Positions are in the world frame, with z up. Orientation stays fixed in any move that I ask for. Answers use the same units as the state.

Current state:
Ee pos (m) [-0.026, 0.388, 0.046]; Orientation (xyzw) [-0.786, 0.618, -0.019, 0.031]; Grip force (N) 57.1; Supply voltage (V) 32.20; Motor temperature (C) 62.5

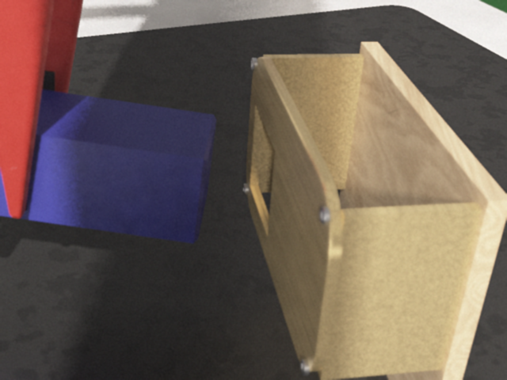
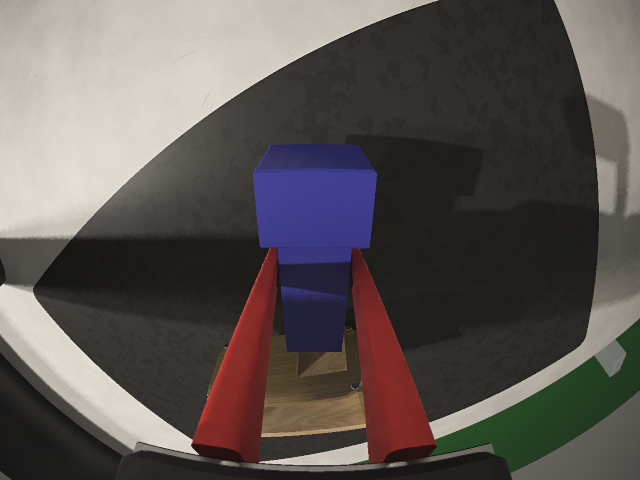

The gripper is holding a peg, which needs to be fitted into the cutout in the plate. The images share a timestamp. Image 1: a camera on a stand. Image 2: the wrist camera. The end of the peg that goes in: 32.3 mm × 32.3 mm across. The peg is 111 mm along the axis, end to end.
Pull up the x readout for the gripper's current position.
-0.026 m
